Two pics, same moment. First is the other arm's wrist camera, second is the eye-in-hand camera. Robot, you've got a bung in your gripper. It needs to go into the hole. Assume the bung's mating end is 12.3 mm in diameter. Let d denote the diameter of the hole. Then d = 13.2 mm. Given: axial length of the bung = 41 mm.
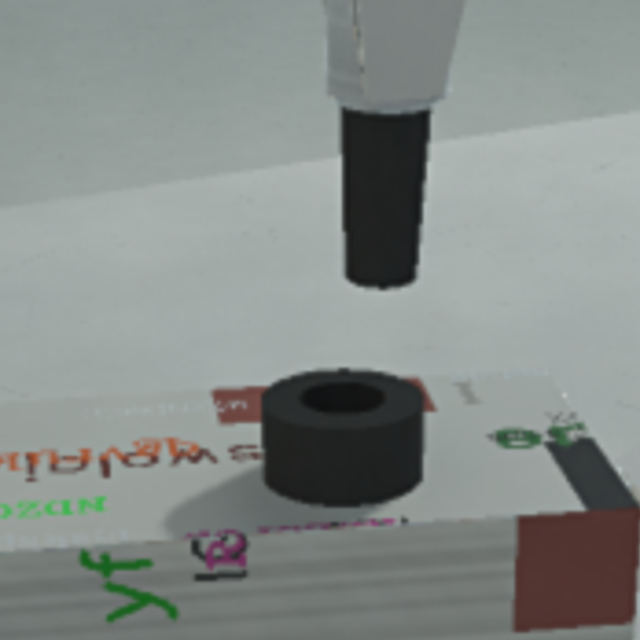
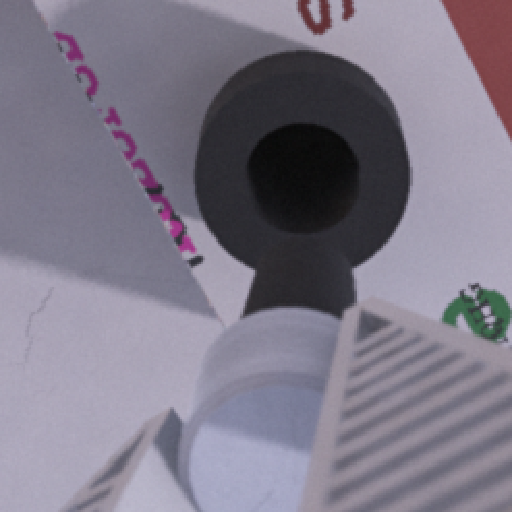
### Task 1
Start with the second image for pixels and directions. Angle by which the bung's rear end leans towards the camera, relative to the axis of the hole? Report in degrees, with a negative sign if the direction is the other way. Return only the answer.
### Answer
-2

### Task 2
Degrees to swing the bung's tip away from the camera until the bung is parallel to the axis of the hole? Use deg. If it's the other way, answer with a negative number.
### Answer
2

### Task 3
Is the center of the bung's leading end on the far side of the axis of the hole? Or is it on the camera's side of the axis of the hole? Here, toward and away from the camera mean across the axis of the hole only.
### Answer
Far side

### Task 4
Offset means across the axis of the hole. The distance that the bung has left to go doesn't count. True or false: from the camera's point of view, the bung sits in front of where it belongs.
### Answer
False
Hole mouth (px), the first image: [342, 397]
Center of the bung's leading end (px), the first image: [380, 275]
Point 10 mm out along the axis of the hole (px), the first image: [342, 334]
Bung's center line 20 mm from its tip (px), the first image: [385, 140]
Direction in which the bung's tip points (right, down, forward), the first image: [-0.01, 0.85, 0.52]
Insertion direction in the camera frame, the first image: [0.02, 0.89, 0.47]
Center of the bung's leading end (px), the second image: [304, 284]
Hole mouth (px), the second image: [302, 179]
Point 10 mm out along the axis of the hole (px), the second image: [303, 204]
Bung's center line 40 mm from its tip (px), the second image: [283, 465]
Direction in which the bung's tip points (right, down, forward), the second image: [0.04, -0.38, 0.93]
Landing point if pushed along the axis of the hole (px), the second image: [302, 228]
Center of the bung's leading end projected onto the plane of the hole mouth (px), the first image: [379, 402]

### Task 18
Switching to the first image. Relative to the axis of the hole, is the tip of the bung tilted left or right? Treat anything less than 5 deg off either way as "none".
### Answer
none
